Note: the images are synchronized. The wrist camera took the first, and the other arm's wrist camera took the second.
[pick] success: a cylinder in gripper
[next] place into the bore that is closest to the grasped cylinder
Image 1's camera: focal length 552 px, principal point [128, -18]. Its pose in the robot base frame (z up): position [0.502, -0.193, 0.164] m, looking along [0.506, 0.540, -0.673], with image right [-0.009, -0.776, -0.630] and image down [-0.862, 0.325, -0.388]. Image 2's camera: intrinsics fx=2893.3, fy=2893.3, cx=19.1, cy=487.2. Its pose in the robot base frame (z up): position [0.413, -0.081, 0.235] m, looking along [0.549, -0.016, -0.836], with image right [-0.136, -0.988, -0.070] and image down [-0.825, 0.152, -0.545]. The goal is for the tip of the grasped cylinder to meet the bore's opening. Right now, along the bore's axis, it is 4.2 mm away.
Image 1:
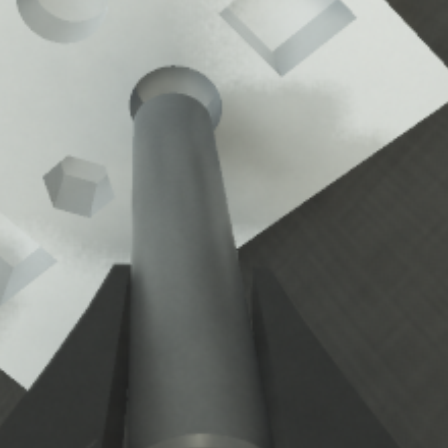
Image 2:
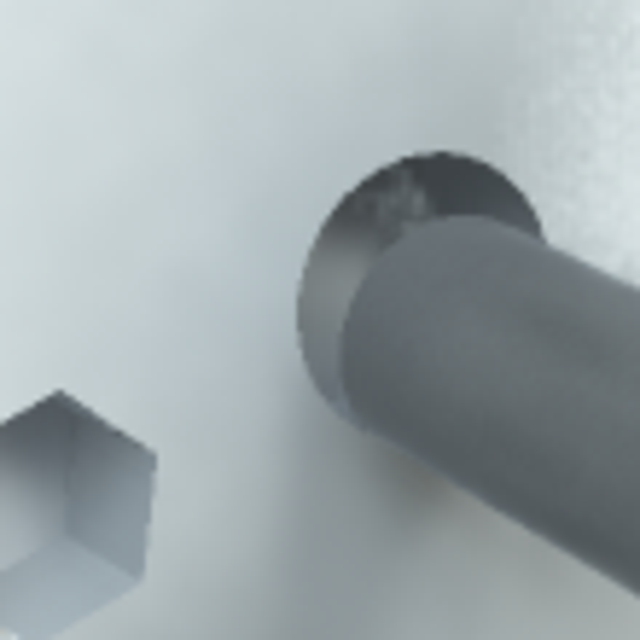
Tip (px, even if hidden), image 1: [172, 123]
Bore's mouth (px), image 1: [175, 107]
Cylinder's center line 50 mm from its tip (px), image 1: [189, 321]
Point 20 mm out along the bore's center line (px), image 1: [174, 156]
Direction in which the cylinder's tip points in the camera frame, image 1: [0.02, -0.39, 0.92]
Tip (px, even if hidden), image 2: [439, 330]
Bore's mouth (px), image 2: [426, 298]
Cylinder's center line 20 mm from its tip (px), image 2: [594, 414]
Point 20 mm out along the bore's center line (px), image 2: [572, 350]
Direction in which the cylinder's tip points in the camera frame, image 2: [-0.43, -0.34, 0.84]
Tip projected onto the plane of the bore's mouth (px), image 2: [410, 320]
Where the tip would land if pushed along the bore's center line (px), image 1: [172, 114]
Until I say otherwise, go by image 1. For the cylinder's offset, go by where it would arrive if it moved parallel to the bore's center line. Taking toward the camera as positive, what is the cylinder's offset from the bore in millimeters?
-2.0 mm
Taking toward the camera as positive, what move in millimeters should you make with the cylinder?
2.0 mm
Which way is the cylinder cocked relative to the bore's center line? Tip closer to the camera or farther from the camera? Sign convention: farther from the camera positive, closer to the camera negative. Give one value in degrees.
-5
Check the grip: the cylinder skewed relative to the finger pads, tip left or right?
Left
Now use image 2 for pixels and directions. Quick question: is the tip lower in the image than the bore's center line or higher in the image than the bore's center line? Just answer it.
Lower
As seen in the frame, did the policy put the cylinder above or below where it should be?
Below
